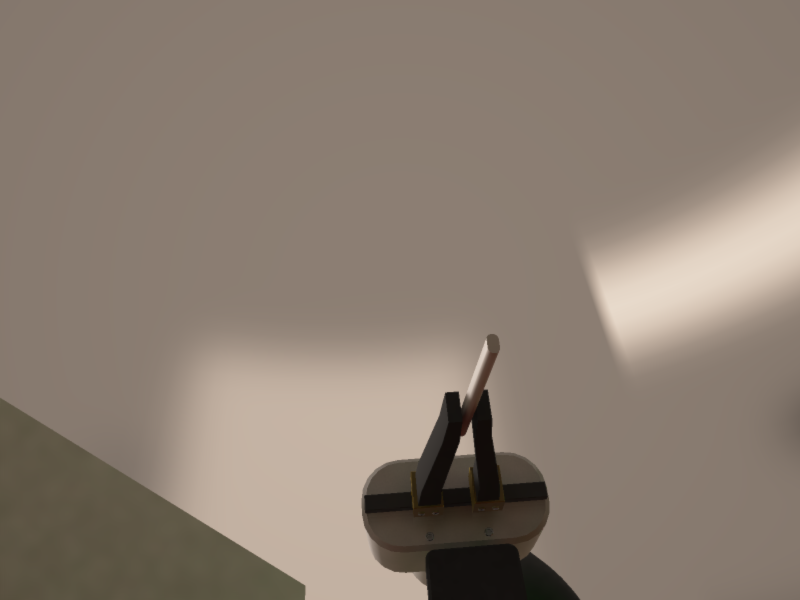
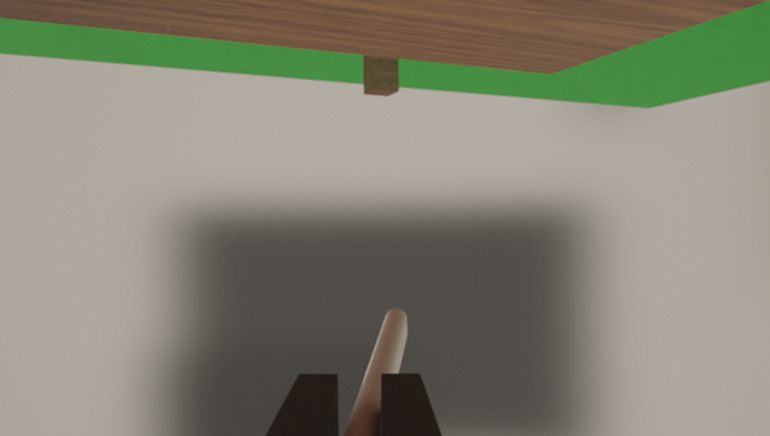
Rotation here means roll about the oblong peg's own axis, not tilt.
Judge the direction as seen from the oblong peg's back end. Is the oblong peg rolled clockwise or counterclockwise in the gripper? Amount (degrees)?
Counterclockwise, 2 degrees

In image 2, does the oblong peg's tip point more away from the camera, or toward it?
Away
